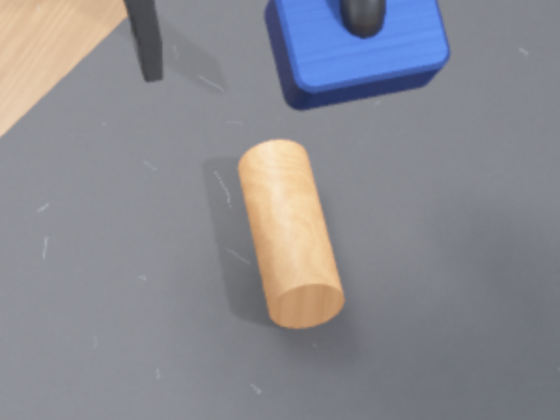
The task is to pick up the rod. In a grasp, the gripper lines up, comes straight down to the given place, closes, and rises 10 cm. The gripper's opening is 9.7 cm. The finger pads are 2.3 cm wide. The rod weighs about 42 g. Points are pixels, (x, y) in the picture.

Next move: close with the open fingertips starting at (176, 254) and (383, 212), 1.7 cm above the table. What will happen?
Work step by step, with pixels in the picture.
Way in: clear.
The fingers overlap it by 1.6 cm from their tips.
Width at the pads: 3.3 cm
Once gripped, the pads press on it head-on.
Weight: about 42 g
Center of mass: (289, 232), 0.0 cm horizontally from the middle of where it's gripped
The pads can hold that.
Answer: It's held firmly, and lifts cleanly.
